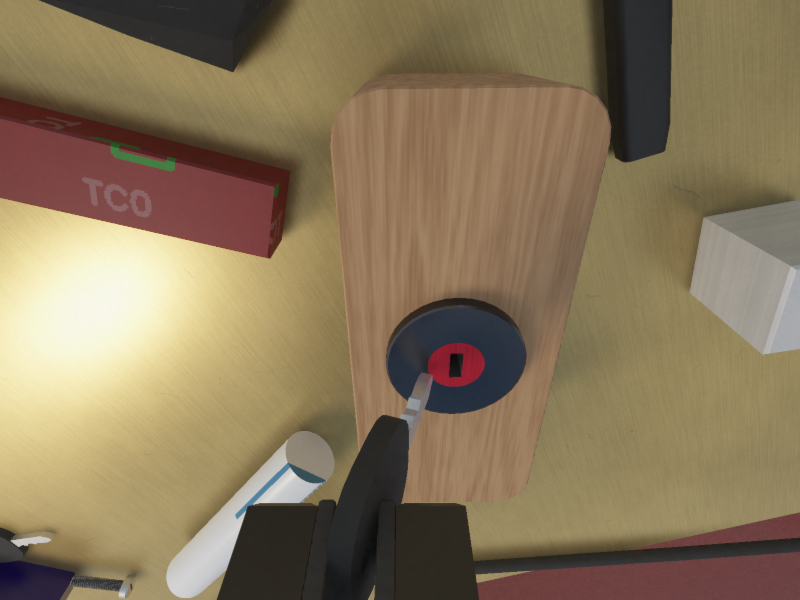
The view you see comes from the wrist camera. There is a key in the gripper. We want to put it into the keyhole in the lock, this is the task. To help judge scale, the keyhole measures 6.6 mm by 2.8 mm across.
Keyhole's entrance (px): (456, 365)
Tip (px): (427, 377)
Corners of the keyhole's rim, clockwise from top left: (450, 353), (463, 353), (461, 377), (448, 377)
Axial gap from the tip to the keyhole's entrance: 1.8 mm
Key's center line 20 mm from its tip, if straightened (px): (433, 456)
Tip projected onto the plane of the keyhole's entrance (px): (426, 371)

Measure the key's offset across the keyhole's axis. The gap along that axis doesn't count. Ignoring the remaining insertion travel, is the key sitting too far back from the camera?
Yes.

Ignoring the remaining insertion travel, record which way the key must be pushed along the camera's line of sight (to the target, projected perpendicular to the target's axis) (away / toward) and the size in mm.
Toward, 0.7 mm

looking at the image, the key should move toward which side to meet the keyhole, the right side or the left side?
the right side

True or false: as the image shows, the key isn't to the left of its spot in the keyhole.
False

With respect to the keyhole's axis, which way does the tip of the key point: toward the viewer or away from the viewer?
Away

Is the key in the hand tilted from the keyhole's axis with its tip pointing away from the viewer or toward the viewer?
Away

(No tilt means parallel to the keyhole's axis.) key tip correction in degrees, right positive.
-18

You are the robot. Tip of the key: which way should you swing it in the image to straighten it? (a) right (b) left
b
